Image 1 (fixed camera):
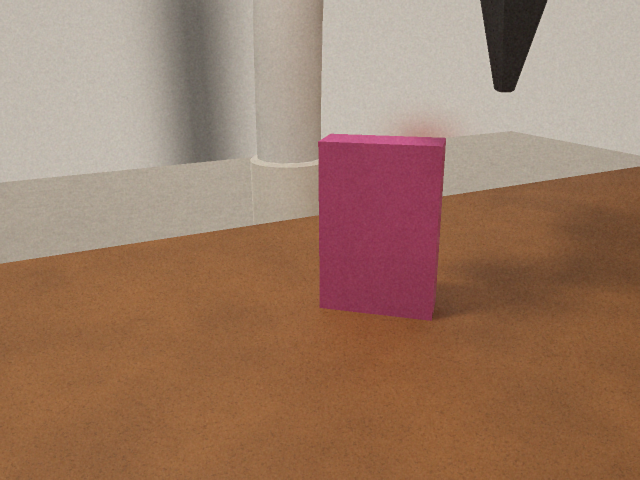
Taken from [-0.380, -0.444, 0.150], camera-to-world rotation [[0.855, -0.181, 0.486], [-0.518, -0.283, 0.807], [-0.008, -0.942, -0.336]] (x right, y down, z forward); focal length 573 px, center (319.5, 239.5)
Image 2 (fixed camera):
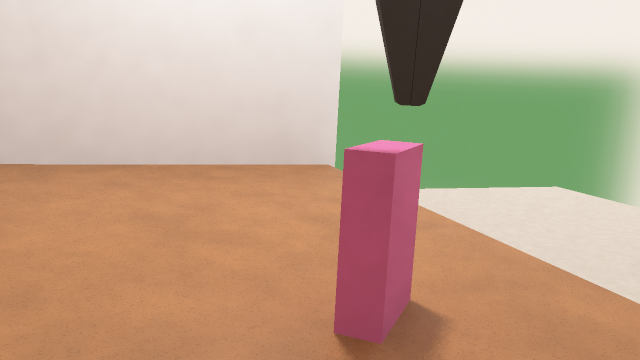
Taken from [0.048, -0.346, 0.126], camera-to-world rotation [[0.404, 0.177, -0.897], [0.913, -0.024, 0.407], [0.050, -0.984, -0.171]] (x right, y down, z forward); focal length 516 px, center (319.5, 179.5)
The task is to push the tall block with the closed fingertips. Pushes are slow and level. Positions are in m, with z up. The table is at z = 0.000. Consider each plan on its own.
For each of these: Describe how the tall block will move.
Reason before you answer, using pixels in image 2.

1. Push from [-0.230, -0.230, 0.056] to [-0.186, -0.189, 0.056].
Center of mass: [381, 232]
Path: [304, 208] to [402, 222]
The push is 0.056 m up, and the edge of the base is 0.013 m past the center of mass.
Tipping takes table friction over about 0.2, and most tables have more.
Answer: It starts to tip over.

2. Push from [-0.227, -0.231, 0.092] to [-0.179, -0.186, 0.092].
Center of mass: [381, 232]
Path: [307, 149] to [420, 160]
The push is 0.092 m up, and the edge of the base is 0.013 m past the center of mass.
Tipping takes table friction over about 0.1, and most tables have more.
Answer: It starts to tip over.
